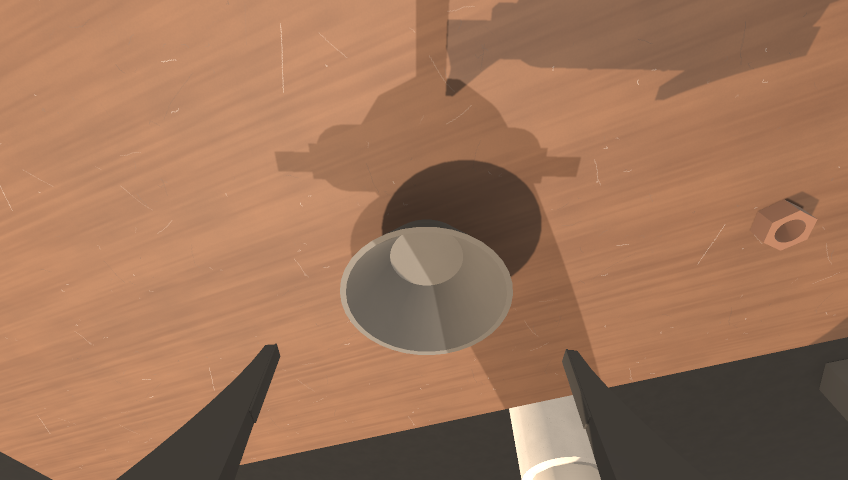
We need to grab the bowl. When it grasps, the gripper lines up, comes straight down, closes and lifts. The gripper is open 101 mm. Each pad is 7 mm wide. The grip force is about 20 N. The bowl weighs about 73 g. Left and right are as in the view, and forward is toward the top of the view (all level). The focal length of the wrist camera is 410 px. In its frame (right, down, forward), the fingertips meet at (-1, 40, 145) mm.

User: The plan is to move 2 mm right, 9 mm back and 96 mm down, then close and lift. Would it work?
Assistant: No
